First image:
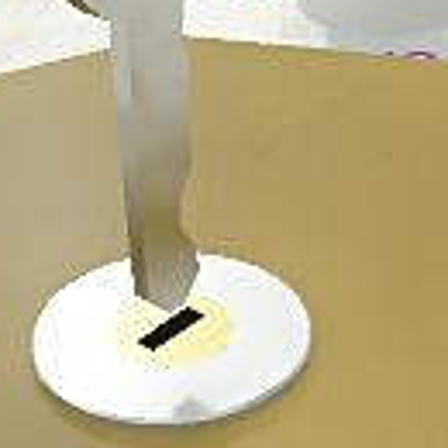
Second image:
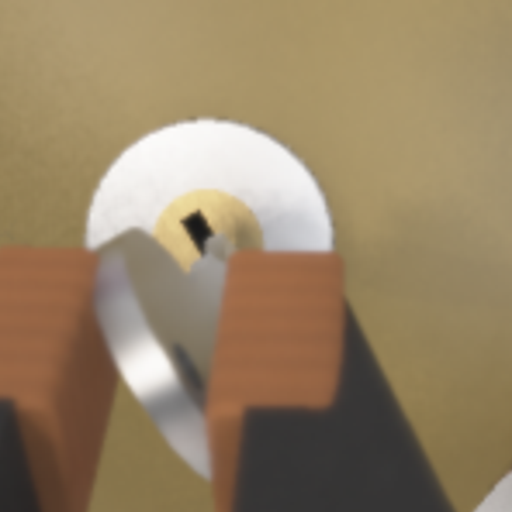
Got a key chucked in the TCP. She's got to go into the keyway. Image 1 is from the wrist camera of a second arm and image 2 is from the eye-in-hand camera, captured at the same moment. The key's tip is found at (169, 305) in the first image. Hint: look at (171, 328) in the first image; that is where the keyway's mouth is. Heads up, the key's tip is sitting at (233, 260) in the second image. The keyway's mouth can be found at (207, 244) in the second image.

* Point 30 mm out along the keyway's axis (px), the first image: (152, 75)
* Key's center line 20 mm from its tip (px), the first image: (157, 133)
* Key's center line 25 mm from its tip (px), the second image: (208, 306)
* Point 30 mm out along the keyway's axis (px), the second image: (170, 294)
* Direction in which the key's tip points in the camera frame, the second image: [0.00, -0.04, 1.00]
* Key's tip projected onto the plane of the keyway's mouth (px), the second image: (237, 251)
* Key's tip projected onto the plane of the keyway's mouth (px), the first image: (172, 349)
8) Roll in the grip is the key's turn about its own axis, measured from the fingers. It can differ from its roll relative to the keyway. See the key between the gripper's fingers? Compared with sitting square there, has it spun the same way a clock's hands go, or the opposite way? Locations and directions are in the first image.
It has spun the opposite way to a clock's hands, by 30°.
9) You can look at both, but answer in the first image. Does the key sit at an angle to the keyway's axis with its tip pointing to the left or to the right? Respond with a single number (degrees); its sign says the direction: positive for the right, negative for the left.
0
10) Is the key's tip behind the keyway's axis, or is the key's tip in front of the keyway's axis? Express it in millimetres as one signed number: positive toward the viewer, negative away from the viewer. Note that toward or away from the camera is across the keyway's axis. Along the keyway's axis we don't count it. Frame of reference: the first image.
4
